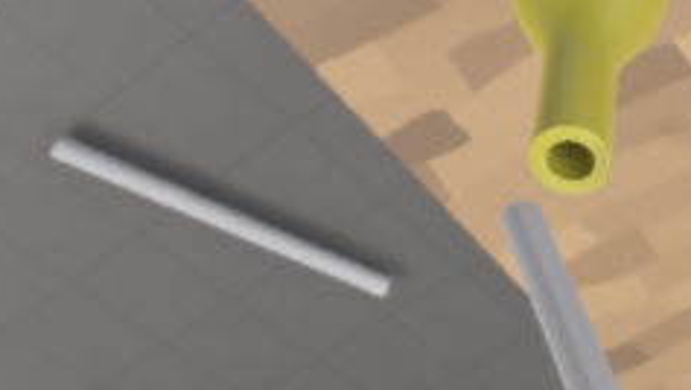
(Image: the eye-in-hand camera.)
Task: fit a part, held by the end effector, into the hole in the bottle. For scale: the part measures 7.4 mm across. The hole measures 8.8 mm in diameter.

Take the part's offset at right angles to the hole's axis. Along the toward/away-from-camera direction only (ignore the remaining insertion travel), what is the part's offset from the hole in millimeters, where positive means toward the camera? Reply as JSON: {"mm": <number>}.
{"mm": -7.3}
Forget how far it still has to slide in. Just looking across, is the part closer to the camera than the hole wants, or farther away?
farther away
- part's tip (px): (521, 217)
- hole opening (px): (570, 160)
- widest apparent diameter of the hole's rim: 50 px
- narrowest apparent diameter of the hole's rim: 40 px
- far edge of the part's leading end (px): (520, 234)
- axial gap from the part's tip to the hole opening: 9.1 mm
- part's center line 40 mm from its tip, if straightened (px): (496, 380)
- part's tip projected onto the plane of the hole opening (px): (526, 187)
